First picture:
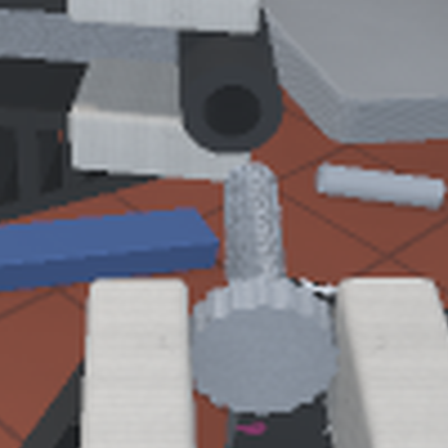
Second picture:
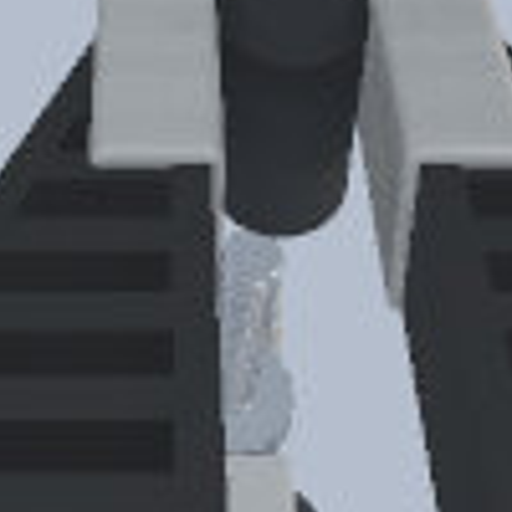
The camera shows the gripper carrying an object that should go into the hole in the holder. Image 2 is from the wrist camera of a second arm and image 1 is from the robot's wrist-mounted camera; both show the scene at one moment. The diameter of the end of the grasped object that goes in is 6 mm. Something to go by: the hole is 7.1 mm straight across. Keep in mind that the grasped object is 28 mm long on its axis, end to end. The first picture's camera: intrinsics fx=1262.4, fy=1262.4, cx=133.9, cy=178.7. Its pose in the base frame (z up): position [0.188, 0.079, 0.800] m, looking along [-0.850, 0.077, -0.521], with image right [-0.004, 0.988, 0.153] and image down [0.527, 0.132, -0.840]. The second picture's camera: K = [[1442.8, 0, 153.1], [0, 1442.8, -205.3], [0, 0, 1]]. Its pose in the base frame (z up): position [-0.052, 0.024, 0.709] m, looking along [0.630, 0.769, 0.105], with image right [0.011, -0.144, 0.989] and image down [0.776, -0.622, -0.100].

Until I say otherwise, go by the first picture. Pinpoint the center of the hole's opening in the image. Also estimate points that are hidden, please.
(232, 111)

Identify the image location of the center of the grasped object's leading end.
(249, 182)

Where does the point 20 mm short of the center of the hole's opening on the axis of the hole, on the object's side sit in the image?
(243, 203)

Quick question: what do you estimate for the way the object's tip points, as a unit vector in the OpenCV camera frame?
[0.03, -0.60, 0.80]

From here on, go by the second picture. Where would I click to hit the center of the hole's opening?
(277, 177)

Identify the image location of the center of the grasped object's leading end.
(254, 253)

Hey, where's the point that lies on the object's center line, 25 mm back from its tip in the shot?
(227, 394)

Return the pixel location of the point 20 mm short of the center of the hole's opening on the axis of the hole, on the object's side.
(266, 302)

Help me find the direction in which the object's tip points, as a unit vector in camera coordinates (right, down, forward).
[0.07, -0.79, -0.61]

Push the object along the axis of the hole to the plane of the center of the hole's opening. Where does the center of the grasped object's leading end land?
(260, 166)

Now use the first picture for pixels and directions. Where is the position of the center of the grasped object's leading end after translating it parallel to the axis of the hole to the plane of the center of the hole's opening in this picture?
(241, 121)

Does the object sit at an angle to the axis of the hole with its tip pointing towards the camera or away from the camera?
Towards

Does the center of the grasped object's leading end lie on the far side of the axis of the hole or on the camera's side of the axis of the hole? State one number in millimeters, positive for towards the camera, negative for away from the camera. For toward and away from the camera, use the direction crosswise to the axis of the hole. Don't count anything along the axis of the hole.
-2

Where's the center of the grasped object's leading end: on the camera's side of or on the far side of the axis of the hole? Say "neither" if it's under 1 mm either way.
Far side

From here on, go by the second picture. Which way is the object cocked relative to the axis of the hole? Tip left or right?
Right

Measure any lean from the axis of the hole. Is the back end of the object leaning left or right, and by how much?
Left, 4°
